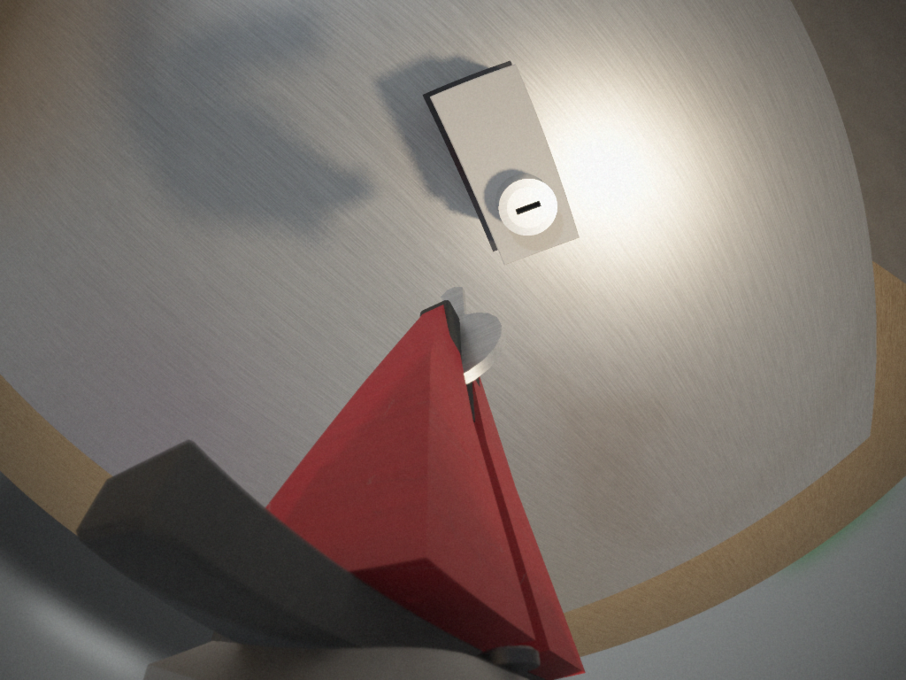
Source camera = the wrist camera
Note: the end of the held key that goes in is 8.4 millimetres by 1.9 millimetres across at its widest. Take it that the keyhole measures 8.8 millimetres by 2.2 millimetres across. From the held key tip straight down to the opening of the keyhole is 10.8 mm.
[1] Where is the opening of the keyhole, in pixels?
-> [528, 207]

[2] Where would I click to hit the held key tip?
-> [451, 290]

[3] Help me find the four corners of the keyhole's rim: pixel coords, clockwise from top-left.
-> [515, 209], [539, 200], [541, 206], [517, 215]

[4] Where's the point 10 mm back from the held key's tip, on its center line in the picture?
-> [452, 304]

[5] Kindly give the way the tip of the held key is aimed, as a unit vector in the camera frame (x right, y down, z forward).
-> [0.00, -0.54, 0.84]

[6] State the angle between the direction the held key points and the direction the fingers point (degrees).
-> 0 deg

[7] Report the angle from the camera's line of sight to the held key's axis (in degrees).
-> 24 deg

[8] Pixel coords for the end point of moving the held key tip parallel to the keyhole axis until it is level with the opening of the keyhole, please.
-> [451, 277]

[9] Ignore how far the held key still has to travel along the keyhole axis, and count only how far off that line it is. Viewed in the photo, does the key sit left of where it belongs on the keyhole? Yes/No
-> Yes

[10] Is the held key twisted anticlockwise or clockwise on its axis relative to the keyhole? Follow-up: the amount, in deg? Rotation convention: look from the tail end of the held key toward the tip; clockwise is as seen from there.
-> Anticlockwise, 3 deg

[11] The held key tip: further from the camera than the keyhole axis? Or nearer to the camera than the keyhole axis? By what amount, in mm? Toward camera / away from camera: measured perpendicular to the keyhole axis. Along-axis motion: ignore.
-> Further, 19 mm

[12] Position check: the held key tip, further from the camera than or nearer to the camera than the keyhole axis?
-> Further
